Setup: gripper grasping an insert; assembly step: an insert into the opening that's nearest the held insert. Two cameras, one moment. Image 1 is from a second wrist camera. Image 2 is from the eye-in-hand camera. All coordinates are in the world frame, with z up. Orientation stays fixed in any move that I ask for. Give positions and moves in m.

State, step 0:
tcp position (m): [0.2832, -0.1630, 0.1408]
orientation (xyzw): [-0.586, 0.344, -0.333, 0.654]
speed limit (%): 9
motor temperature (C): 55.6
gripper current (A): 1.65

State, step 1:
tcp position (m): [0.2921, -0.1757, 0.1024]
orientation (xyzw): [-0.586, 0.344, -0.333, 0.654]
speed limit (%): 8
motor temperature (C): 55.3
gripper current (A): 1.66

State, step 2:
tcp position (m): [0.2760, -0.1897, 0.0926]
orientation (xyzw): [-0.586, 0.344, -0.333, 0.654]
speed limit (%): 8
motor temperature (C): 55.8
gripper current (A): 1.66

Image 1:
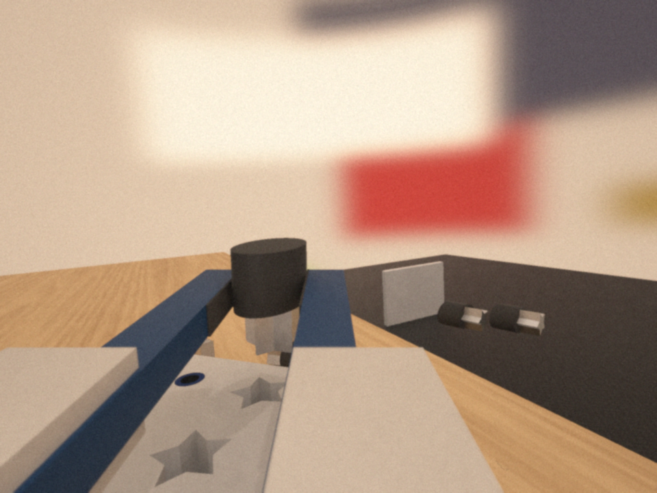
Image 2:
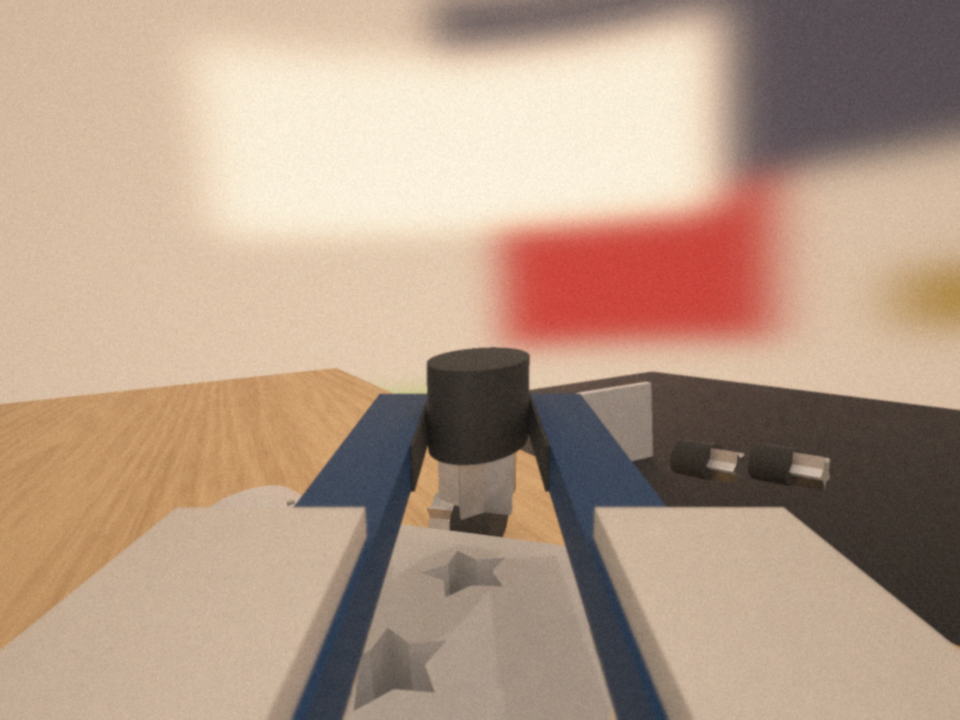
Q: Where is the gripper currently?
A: [0.2760, -0.1897, 0.0926]
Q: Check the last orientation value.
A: [-0.586, 0.344, -0.333, 0.654]
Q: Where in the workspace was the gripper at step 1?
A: [0.2921, -0.1757, 0.1024]
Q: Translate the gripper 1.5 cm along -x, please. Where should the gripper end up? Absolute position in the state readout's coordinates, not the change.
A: [0.2610, -0.1897, 0.0926]
